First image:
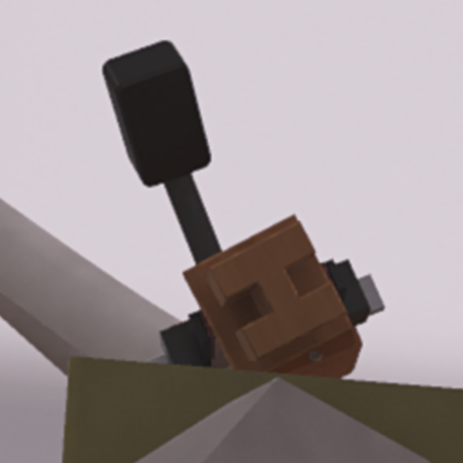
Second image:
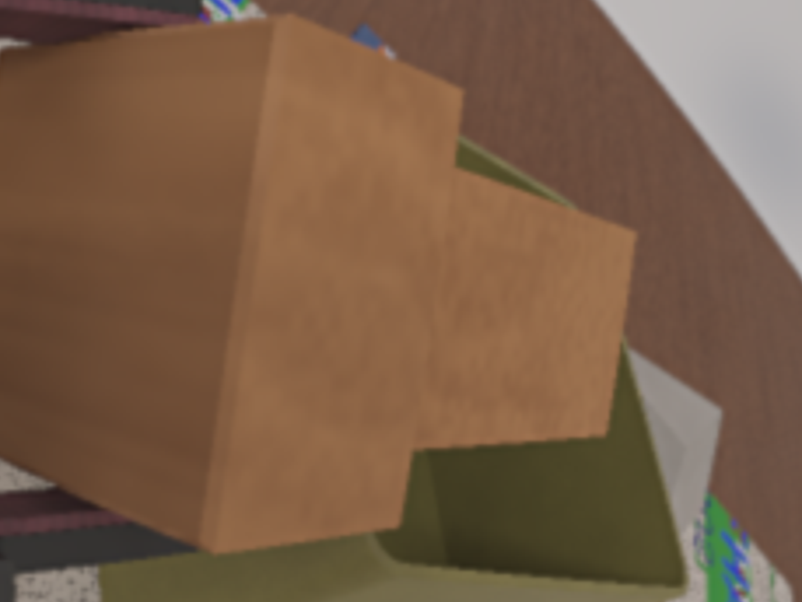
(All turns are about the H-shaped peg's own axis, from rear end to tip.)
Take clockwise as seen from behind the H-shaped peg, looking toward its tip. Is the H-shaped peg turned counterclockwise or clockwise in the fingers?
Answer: Clockwise
